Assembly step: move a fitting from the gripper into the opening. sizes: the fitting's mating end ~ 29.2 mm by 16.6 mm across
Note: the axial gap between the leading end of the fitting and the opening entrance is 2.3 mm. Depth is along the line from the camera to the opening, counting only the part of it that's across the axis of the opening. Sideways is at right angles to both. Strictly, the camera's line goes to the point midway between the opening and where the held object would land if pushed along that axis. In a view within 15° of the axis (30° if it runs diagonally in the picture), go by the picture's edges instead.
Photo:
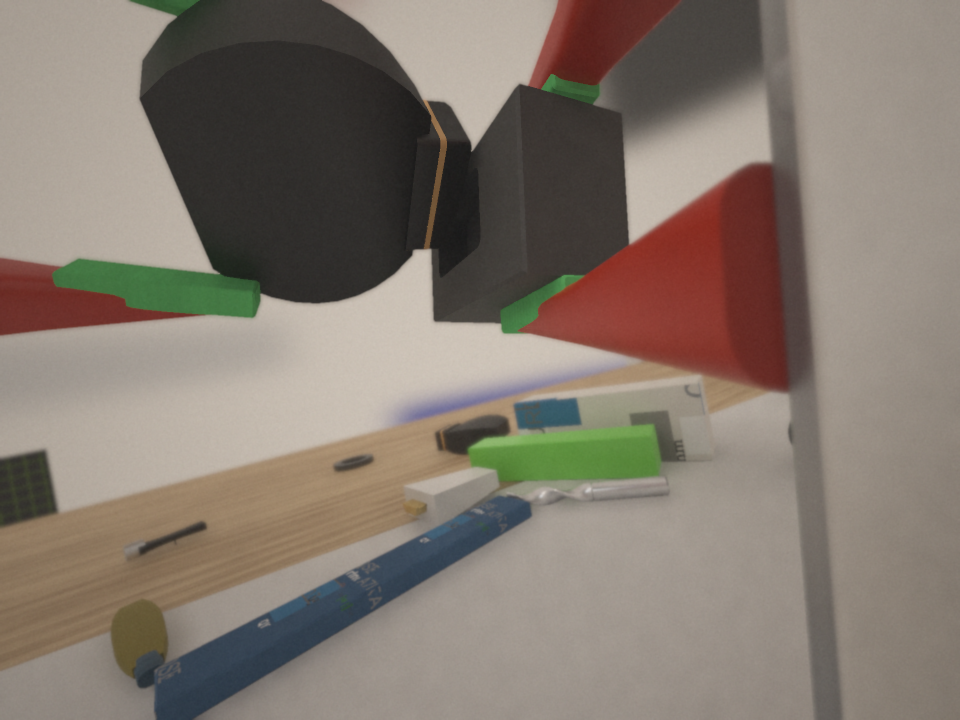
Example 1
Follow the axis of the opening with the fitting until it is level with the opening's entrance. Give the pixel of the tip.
[458, 182]
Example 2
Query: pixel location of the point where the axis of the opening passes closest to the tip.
[447, 228]
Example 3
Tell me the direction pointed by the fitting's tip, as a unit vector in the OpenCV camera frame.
[0.91, -0.17, 0.38]
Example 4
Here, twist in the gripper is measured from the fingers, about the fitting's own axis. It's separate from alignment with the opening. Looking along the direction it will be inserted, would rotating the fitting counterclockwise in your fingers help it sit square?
Yes
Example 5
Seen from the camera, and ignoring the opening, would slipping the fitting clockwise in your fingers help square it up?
No
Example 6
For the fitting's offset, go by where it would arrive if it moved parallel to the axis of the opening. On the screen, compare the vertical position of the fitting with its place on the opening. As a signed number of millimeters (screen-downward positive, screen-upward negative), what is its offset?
-10.9 mm
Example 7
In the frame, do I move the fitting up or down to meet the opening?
down
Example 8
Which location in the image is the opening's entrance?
[456, 229]
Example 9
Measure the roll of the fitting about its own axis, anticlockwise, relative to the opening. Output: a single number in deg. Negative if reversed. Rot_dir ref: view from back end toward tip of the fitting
29.2
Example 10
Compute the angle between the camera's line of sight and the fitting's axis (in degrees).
69.5
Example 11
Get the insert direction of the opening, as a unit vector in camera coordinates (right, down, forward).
[0.92, -0.01, 0.39]
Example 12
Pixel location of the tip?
[449, 181]
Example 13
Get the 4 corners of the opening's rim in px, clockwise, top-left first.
[477, 163], [480, 244], [439, 279], [437, 218]
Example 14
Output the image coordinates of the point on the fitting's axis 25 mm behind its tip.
[343, 181]
